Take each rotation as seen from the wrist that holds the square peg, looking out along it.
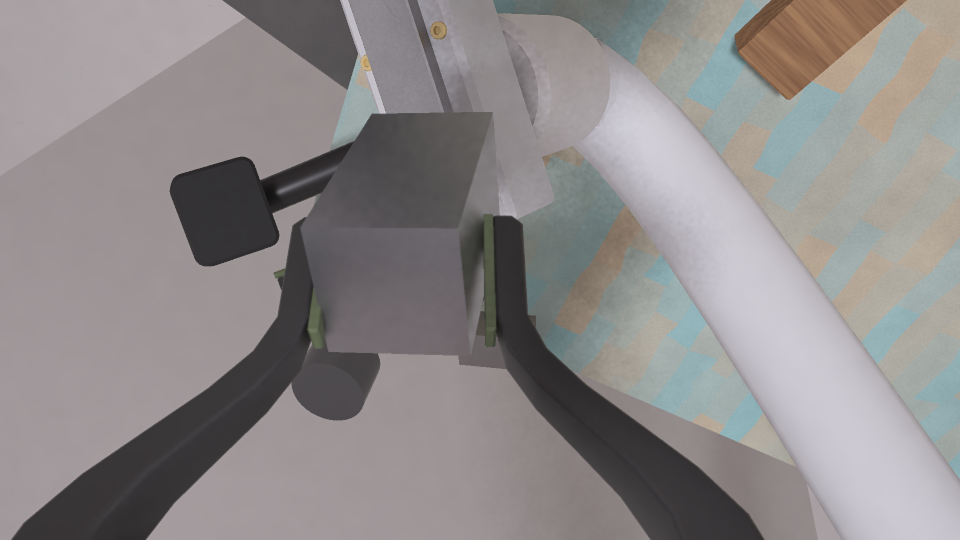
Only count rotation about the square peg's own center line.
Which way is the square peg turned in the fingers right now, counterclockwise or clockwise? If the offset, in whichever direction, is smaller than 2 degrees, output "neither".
counterclockwise
